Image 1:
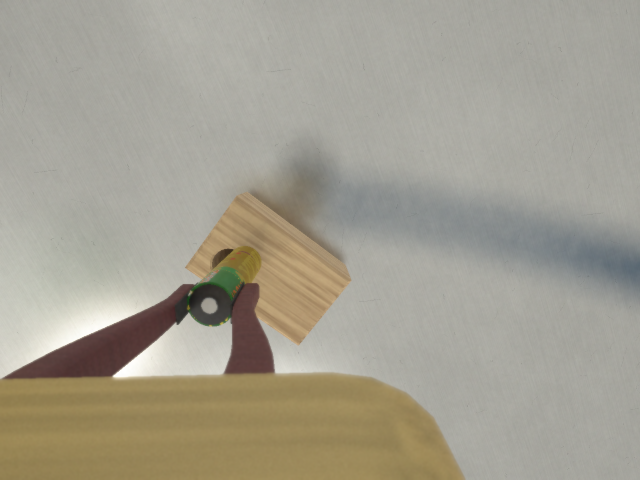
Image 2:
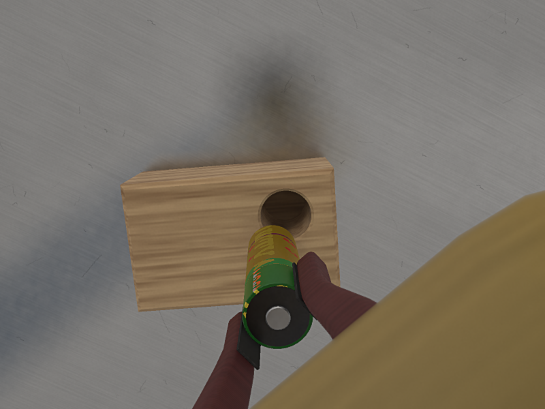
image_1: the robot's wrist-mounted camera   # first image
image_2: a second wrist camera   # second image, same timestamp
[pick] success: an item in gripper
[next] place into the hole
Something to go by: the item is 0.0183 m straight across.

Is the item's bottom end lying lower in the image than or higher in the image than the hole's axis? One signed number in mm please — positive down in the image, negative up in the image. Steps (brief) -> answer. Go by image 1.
Tip at (245,261), hole at (228,265)
Gap along the axis ≈ 7.7 mm
Pushed straight in, it lands at (247,258)
Its miss has a component of 7.4 px up in the image
Scale that way ≈ 1.66 px/mm
Offset = 7.4 / 1.66 = 4.5 mm
Answer: -4.5
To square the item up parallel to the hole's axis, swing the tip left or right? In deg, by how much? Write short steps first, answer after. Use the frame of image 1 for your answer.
Tip at (245,261)
50 mm back along its center line: (221,291)
If it were straight, that would be at (225,291)
The difference has a component of 4.0 px left
At about 2.38 px/mm, that's 4.0 / 2.38 = 1.7 mm
Its rear end leans asin(1.7 / 50) = 2° that way, so its tip points right
Answer: Left, 2°
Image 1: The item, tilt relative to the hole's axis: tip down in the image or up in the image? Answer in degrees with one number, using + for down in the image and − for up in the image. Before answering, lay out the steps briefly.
Tip at (245,261)
50 mm back along its center line: (221,291)
If it were straight, that would be at (225,291)
The difference has a component of 0.0 px up in the image
At about 2.25 px/mm, that's 0.0 / 2.25 = 0.0 mm
Its rear end leans asin(0.0 / 50) = 0° that way
Answer: 0
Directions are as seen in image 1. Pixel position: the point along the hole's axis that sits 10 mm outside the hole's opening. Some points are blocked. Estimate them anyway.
(224,270)
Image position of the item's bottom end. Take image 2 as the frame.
(272,248)
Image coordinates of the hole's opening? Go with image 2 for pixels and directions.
(285,216)
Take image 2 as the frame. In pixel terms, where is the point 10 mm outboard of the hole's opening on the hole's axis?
(286,222)
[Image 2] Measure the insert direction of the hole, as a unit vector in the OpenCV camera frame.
[0.00, -0.21, 0.98]
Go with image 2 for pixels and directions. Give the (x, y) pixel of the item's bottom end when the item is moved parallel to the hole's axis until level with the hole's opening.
(272,242)
